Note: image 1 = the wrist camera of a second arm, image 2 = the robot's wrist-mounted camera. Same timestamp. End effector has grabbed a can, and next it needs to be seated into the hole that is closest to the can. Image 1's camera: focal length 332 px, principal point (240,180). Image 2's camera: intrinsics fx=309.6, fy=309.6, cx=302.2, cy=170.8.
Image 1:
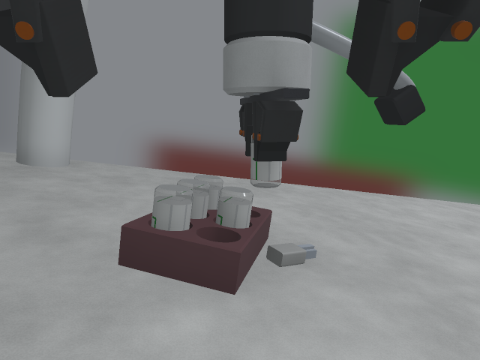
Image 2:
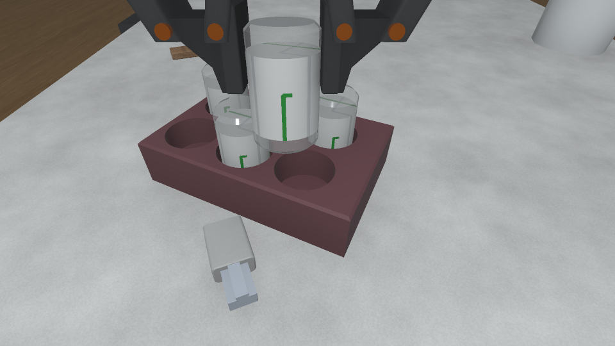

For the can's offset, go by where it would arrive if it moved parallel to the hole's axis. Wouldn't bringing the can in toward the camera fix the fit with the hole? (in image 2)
No

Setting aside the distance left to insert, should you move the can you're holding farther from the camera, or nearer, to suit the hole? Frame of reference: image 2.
Farther

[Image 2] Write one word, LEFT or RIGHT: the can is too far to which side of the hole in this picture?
LEFT

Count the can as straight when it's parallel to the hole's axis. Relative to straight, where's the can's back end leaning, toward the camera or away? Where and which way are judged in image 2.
It's leaning away from the camera.

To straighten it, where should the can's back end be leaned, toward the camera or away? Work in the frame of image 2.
It should be leaned toward the camera.

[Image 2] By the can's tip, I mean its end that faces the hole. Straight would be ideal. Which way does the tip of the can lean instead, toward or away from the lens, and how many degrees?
Toward the lens, 7.7°
